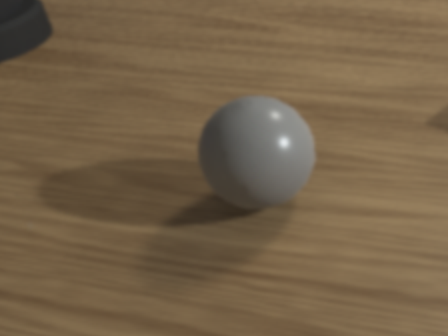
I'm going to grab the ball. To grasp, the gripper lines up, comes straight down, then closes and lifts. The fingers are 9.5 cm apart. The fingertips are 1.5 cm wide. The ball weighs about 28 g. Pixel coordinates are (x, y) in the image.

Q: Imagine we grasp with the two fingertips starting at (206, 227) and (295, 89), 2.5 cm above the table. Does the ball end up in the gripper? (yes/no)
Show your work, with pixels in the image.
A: Way in: clear.
The fingers overlap it by 2.0 cm from their tips.
Width at the pads: 4.3 cm
Once gripped, the pads press on it about 10° from head-on.
Weight: about 28 g
Center of mass: (257, 152), 0.1 cm horizontally from the middle of where it's gripped
The pads can hold that.
Answer: yes
